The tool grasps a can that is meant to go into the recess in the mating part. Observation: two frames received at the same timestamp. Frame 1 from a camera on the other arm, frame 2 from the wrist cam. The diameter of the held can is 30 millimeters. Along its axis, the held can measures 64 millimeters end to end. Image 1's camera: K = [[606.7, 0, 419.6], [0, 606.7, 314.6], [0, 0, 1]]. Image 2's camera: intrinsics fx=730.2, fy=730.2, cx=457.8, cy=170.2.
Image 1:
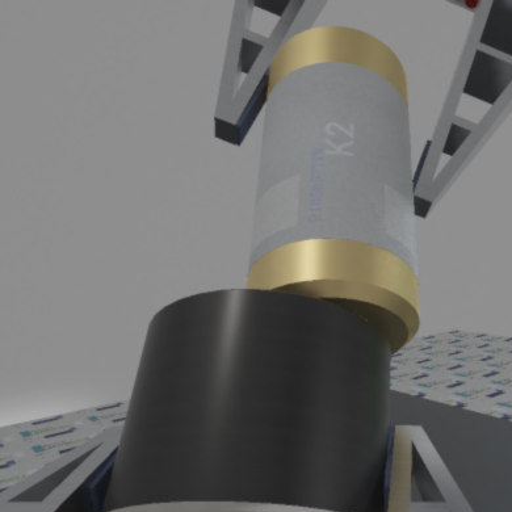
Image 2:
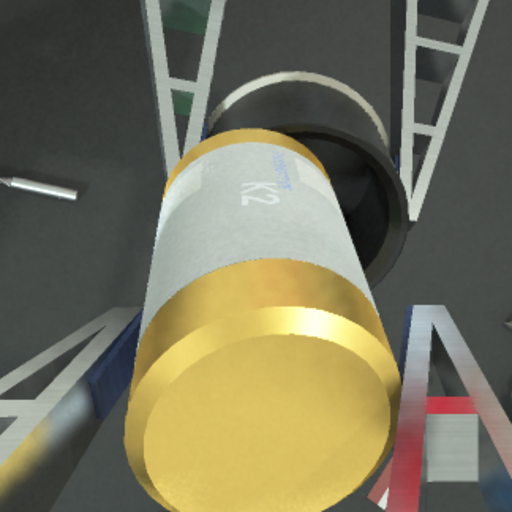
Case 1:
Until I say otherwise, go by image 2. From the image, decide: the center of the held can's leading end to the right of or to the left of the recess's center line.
left
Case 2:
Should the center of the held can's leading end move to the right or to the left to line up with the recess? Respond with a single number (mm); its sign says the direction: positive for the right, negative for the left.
10
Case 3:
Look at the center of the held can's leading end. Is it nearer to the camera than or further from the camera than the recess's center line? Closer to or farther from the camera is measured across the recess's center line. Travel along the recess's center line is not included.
nearer
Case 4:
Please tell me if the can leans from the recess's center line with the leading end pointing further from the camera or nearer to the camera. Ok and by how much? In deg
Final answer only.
0.2° nearer
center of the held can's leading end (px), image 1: (332, 336)
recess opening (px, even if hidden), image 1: (274, 349)
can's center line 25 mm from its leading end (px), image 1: (335, 219)
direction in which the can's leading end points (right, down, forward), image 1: [0.05, 0.87, -0.49]
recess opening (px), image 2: (304, 224)
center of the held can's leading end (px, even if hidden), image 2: (250, 201)
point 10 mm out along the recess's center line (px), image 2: (307, 248)
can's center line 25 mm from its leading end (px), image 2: (256, 266)
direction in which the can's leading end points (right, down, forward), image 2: [-0.29, -0.36, 0.89]
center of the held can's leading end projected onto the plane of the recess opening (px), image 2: (250, 200)
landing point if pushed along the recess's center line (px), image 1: (332, 340)
